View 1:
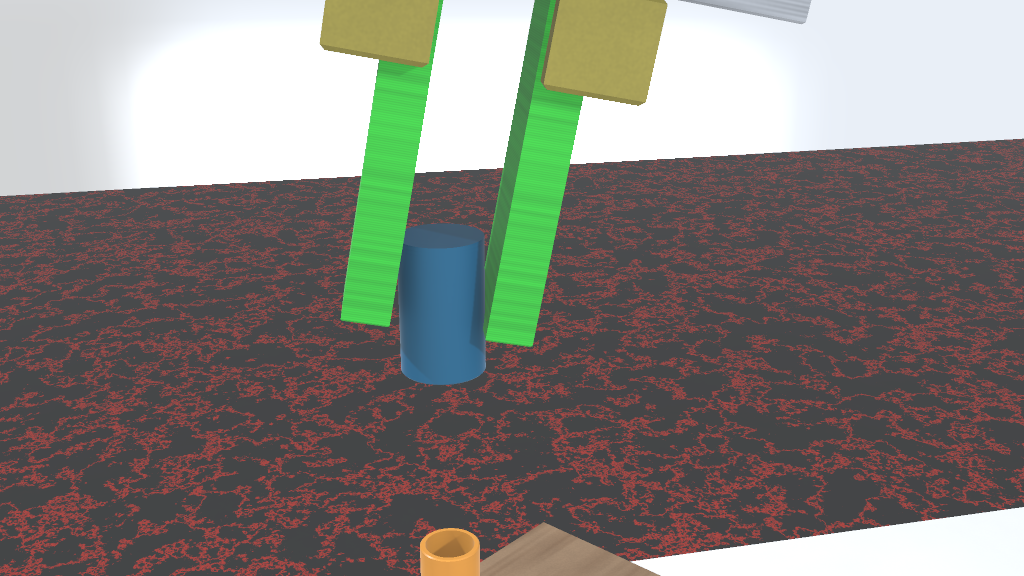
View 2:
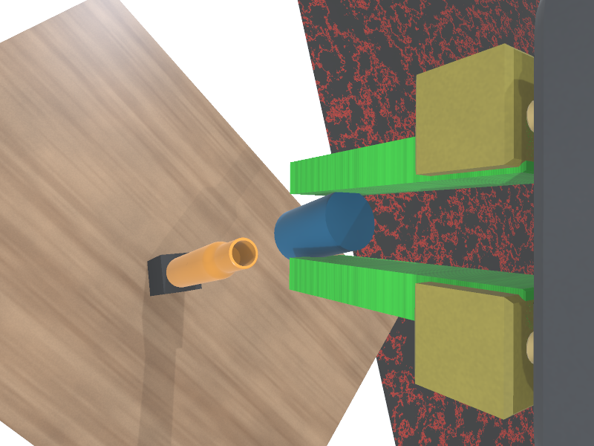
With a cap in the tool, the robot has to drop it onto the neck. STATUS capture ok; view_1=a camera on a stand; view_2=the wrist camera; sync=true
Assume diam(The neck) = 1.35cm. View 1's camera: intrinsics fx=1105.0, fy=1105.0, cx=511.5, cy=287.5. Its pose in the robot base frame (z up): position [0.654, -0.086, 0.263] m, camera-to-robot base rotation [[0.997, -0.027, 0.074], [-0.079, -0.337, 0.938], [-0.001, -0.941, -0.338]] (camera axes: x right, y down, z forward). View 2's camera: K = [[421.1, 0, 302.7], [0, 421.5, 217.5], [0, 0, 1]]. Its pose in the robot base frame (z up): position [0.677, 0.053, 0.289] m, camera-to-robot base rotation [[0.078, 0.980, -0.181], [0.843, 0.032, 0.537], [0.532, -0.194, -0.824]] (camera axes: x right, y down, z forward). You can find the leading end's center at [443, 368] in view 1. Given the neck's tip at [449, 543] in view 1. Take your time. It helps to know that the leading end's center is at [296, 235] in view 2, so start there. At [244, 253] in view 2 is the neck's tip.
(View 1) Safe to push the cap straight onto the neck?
Yes. It's lined up and straight, so guide it straight on.
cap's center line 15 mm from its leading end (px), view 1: [441, 301]
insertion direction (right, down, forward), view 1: [0.00, 0.94, 0.34]
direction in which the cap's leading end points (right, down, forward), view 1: [0.00, 0.94, 0.33]
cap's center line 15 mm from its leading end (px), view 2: [322, 228]
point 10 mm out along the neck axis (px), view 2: [254, 250]
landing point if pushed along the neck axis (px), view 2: [244, 252]
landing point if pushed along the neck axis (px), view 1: [447, 543]
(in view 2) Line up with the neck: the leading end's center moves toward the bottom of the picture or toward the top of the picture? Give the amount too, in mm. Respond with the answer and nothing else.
0.4 mm down
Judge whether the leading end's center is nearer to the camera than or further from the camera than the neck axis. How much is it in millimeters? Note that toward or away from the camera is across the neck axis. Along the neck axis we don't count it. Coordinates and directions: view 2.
0.1 mm further
